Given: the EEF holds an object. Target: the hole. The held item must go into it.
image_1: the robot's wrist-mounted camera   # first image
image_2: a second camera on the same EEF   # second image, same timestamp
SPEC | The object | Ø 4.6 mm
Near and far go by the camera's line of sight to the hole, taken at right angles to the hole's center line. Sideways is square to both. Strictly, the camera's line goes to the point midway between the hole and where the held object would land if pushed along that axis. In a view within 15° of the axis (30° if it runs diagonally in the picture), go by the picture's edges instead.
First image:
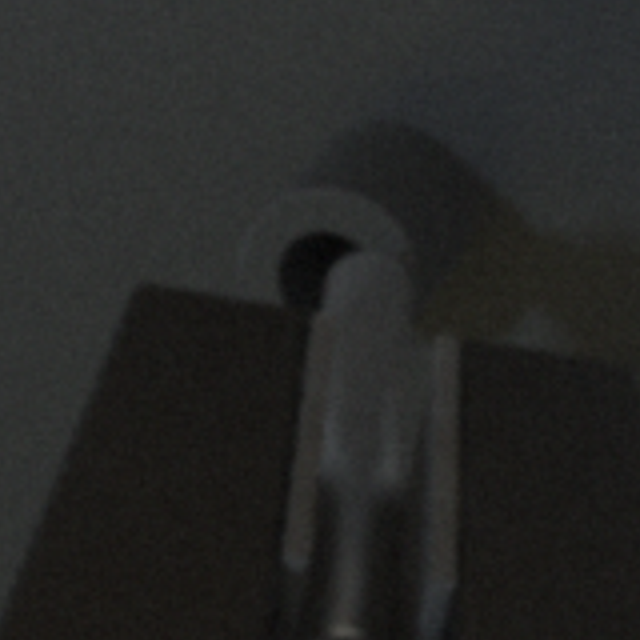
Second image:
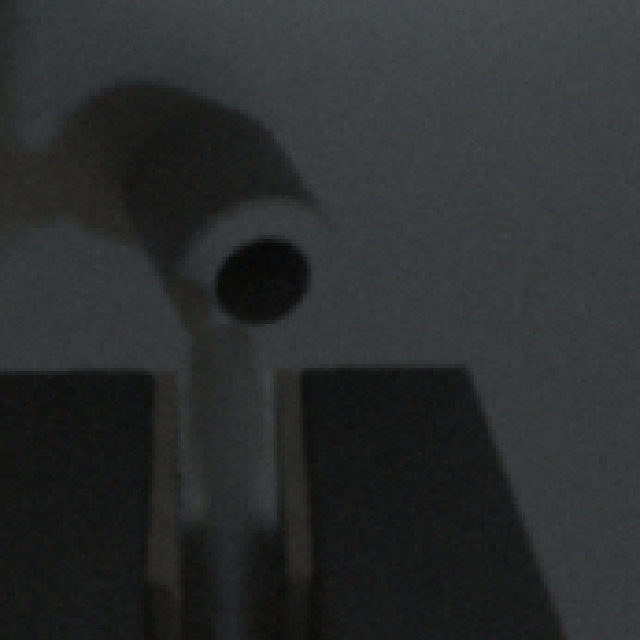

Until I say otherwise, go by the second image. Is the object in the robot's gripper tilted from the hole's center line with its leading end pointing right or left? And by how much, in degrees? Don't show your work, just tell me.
11° right
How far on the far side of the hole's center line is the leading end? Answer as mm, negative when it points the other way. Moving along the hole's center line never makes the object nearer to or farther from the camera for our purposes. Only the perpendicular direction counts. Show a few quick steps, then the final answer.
The second image: leading end at (226, 358), hole at (262, 281)
The first image: leading end at (369, 288), hole at (327, 281)
Let g be the gap along the axis, d the offset away from the second image's camera, and s the offset to the right in the second image
s ≈ -3.9 mm
In the second image it looks 2.7 mm out along the axis: 0.54 g + 0.84 d + 0.02 s = 2.7
In the first image it looks -1.2 mm out along the axis: 0.45 g - 0.55 d + 0.7 s = -1.2
Solving: g = 4.2 mm, d = 0.6 mm
Final answer: 0.6
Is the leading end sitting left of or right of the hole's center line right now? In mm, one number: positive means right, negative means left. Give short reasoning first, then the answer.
Leading end at (226, 358), hole at (262, 281)
Gap along the axis ≈ 4.3 mm
Pushed straight in, it lands at (207, 322)
Its miss has a component of 68.3 px left
Scale that way ≈ 17.37 px/mm
Offset = 68.3 / 17.37 = 3.9 mm
Final answer: -3.9
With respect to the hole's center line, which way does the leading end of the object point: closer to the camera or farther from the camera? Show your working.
Leading end at (226, 358)
20 mm back along its center line: (229, 538)
If it were straight, that would be at (333, 556)
The difference has a component of 57.0 px closer to the camera
At about 15.96 px/mm, that's 57.0 / 15.96 = 3.6 mm
Its back end leans asin(3.6 / 20) = 10° that way, so its leading end points farther from the camera
Final answer: farther
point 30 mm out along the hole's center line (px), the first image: (127, 519)
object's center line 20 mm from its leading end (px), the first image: (352, 499)
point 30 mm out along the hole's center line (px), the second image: (437, 574)
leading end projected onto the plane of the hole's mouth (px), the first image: (391, 261)
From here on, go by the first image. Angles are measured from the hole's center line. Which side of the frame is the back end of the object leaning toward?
Right
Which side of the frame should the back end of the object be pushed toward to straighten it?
Left
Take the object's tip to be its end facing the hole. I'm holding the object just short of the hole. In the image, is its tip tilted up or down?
Up
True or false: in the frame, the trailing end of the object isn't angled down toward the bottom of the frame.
False
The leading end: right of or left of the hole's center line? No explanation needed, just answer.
right
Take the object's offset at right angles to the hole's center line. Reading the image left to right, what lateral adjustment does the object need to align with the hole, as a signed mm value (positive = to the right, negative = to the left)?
-3.7 mm
